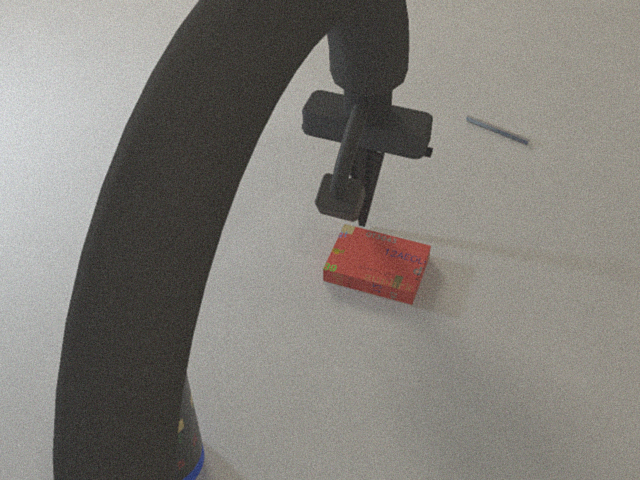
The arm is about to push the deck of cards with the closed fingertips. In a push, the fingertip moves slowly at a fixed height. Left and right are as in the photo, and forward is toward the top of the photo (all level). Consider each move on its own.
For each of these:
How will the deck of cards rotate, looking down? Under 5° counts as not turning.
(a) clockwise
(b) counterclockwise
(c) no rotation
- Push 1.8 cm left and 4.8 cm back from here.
b
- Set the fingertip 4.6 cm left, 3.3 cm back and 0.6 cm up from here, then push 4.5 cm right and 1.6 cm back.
c
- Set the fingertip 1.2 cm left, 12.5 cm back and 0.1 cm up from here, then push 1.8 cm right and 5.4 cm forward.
c
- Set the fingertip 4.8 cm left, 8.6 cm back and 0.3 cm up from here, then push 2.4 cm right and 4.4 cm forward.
a
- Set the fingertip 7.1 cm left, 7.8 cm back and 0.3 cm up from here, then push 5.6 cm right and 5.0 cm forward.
a
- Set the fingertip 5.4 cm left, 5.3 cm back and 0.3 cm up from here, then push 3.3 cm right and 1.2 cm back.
b
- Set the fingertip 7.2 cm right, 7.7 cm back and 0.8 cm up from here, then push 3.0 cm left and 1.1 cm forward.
c
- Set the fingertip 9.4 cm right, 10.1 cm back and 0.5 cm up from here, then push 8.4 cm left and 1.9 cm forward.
a
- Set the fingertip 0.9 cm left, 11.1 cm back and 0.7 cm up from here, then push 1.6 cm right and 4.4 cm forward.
c
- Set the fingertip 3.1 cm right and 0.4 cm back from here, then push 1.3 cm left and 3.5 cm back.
c
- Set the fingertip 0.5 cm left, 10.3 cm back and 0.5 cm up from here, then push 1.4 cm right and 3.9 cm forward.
c
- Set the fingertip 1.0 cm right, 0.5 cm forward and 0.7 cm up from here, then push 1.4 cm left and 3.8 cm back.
b
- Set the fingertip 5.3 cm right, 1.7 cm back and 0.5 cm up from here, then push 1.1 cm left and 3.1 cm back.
a
